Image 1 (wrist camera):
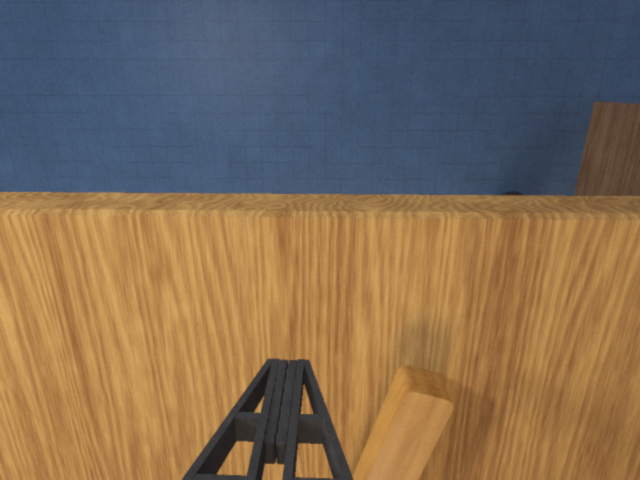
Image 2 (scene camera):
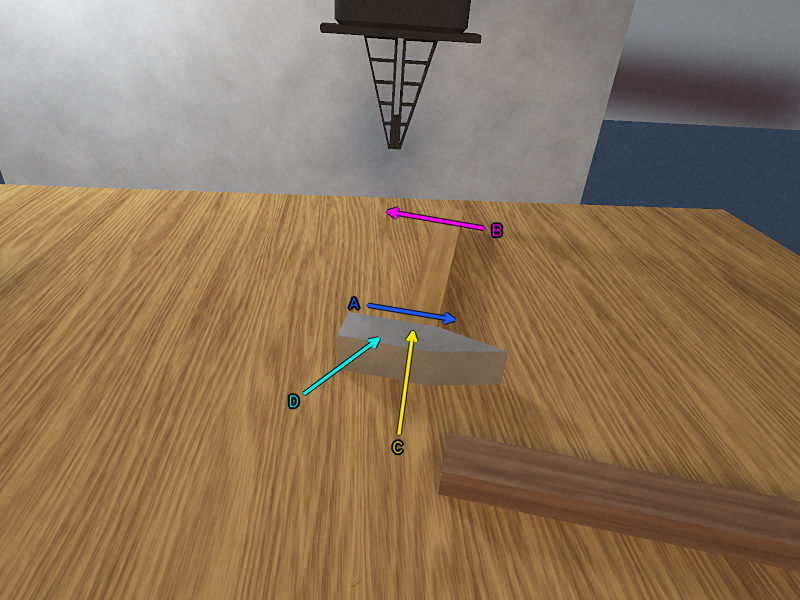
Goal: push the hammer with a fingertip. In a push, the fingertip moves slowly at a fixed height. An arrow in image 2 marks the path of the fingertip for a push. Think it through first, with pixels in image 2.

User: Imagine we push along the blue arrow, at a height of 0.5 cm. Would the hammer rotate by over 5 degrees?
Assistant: Center of mass: [411, 337]
Path: [368, 305] to [453, 319]
Looking along the push, its line passes 3.4 cm left of the center of mass.
Pushing on the left turns it clockwise.
Answer: Yes.
